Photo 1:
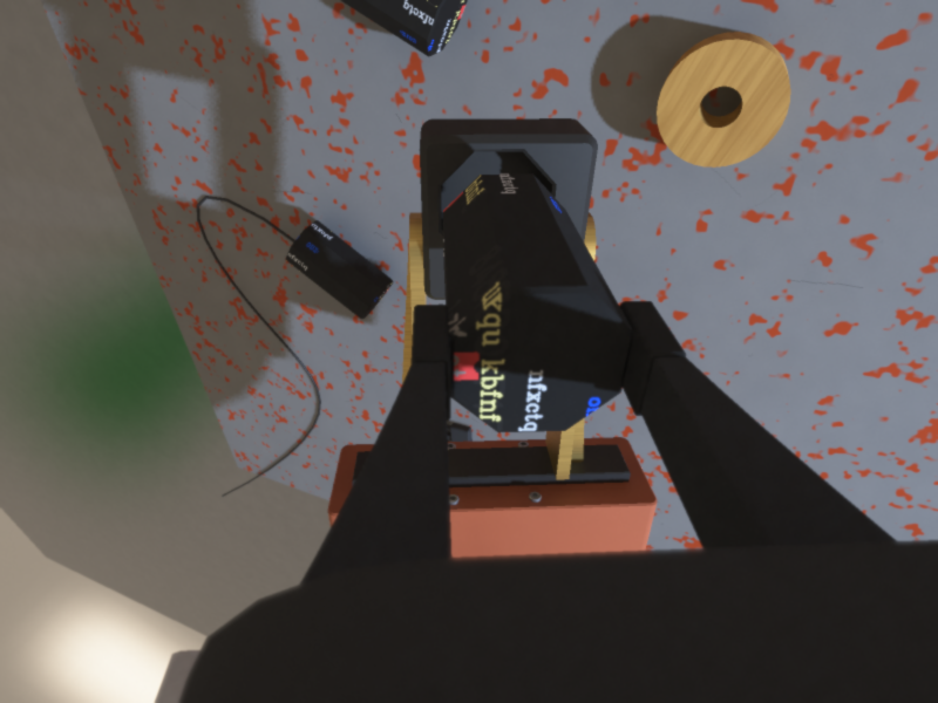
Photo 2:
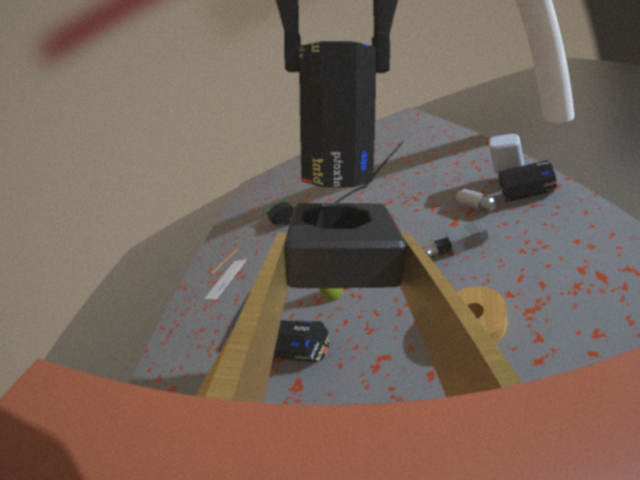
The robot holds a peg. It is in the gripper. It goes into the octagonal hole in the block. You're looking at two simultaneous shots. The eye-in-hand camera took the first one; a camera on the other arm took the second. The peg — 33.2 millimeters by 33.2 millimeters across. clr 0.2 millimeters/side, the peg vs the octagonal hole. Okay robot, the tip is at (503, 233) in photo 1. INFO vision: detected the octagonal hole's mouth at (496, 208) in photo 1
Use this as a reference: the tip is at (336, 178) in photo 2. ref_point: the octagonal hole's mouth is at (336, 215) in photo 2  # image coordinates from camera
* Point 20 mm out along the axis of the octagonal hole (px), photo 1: (503, 235)
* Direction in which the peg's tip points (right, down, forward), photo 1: [-0.05, -0.57, 0.82]
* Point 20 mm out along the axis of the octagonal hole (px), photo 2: (336, 176)
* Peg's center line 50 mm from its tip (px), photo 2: (337, 74)
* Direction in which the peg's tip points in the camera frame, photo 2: [0.01, 0.91, 0.42]
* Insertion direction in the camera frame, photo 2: [0.01, 0.91, 0.42]
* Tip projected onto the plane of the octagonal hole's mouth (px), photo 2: (336, 215)
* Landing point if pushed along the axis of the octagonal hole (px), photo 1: (496, 208)

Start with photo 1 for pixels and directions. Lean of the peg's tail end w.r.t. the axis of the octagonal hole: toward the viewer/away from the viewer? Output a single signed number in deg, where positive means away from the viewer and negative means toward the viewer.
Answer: 0

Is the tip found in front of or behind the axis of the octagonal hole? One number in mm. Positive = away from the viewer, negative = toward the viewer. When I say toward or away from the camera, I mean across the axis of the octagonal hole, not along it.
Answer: 0.0

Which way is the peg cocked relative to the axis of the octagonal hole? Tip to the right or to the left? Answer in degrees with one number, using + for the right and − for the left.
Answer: 0
